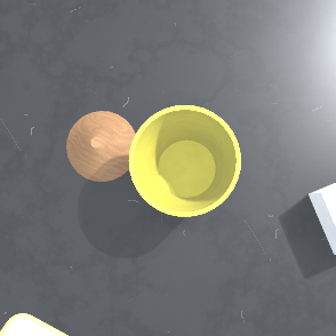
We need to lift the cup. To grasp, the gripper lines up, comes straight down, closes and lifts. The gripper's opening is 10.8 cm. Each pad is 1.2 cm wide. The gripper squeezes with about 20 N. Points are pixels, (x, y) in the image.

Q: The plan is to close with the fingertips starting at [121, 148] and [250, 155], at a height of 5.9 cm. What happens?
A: It's held firmly, and lifts cleanly.
